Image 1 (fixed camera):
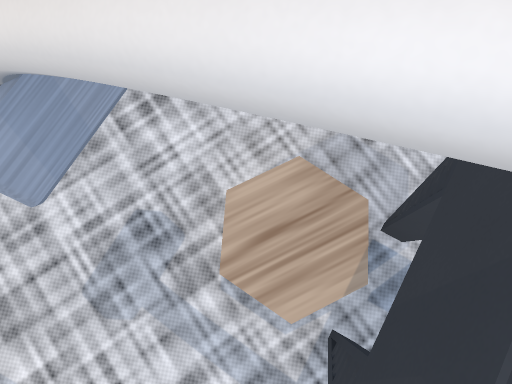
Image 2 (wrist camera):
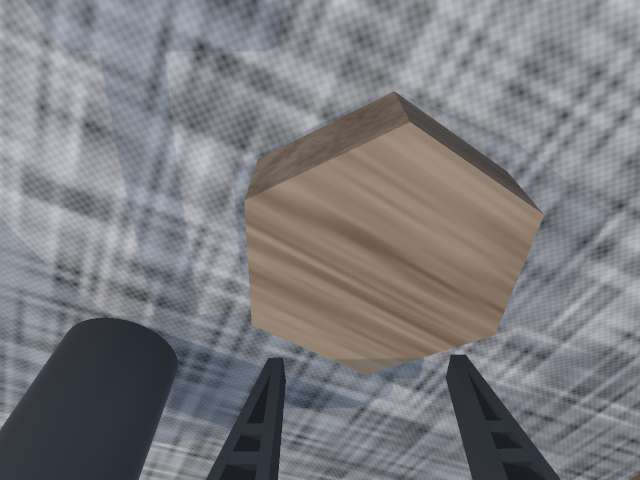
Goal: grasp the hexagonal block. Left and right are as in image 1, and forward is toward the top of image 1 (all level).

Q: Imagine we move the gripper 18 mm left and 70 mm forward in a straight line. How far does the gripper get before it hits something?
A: About 12 mm
